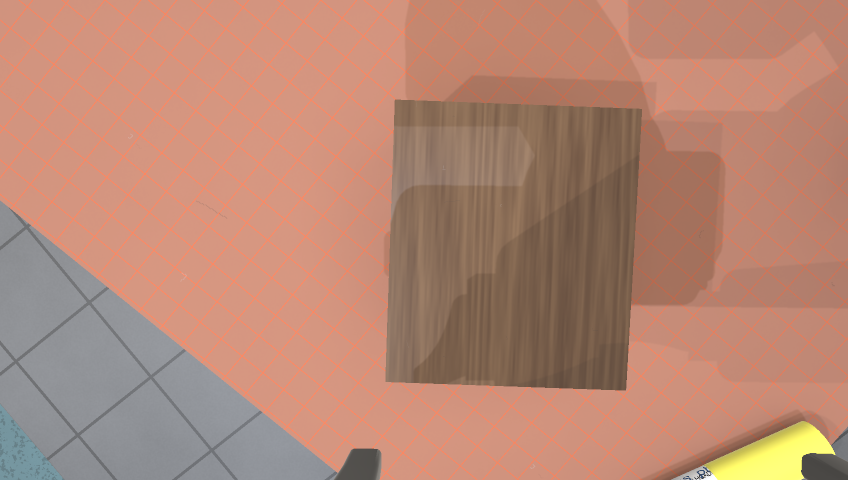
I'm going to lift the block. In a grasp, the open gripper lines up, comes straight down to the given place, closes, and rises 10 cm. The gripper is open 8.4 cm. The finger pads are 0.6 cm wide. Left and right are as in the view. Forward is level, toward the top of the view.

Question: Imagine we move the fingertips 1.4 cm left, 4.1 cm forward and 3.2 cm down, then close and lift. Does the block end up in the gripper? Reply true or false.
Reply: true
